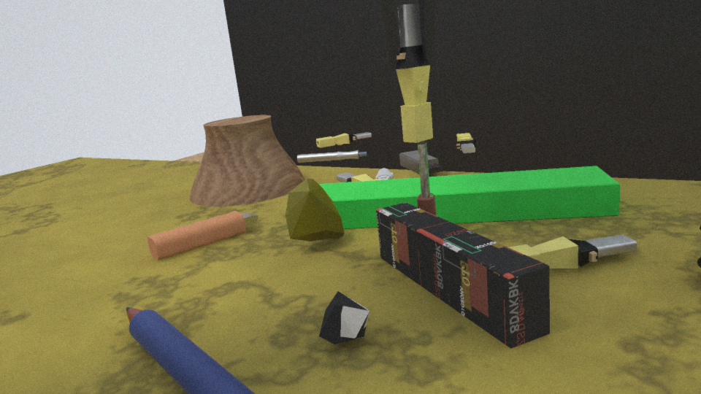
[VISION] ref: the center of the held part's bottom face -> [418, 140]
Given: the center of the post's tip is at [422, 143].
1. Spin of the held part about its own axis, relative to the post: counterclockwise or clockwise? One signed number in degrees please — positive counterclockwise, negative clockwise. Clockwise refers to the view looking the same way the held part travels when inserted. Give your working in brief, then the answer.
Across its leading end, its midline runs from [411, 139] to [425, 140]
Matched to the post, that would run from [409, 140] to [427, 139]
So it's rolled about 31° clockwise
=> -31
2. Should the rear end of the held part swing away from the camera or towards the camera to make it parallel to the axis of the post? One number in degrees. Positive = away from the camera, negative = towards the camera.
0
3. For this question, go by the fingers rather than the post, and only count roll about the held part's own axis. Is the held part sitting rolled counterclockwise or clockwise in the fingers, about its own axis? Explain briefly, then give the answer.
Across its leading end, its midline runs from [411, 139] to [425, 140]
Square in the fingers, that would run from [415, 138] to [421, 141]
So it's rolled about 31° counterclockwise
=> Counterclockwise
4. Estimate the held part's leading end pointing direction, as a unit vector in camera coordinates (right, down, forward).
[0.11, 0.96, 0.27]
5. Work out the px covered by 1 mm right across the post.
1.9
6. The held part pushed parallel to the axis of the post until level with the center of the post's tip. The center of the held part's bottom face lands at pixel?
[418, 143]
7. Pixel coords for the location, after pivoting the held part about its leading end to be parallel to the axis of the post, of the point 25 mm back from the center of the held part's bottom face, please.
[414, 91]
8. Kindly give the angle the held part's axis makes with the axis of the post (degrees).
0
